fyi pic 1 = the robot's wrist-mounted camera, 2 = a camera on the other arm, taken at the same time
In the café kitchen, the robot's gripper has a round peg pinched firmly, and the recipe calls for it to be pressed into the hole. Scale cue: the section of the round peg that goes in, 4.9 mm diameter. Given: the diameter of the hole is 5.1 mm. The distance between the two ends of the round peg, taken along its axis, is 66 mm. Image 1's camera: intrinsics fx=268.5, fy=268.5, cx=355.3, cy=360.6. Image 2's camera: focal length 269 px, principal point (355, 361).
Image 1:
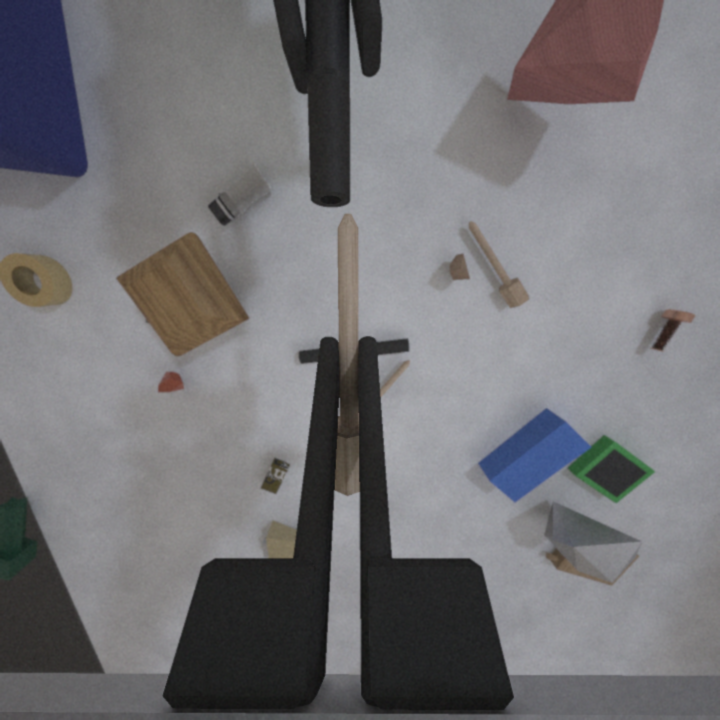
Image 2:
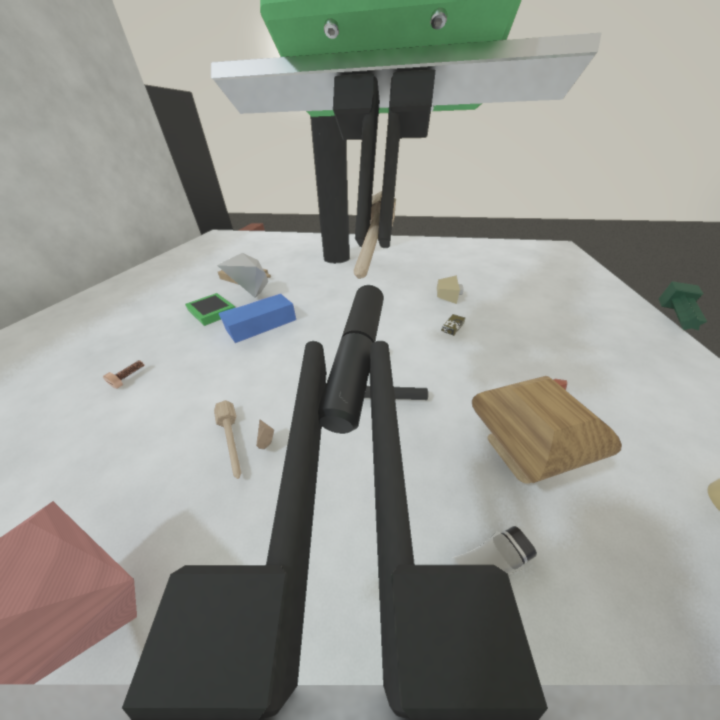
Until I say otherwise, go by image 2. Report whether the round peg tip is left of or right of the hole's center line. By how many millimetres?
Left, 5.4 mm

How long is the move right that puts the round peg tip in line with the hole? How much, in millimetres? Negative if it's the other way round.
5.4

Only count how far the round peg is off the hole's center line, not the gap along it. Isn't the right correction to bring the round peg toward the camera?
No

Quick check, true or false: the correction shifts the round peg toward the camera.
False
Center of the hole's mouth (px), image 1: (330, 200)
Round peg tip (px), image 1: (347, 214)
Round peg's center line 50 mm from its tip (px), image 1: (349, 423)
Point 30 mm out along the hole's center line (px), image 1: (332, 326)
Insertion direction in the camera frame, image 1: [0.00, -0.98, -0.18]
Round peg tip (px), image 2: (358, 276)
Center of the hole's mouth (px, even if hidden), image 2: (369, 297)
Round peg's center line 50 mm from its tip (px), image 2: (378, 218)
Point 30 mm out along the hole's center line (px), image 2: (380, 254)
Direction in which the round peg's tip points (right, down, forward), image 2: [-0.18, 0.73, -0.66]
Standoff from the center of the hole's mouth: 4.7 mm
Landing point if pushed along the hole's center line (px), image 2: (356, 284)
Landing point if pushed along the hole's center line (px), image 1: (347, 191)
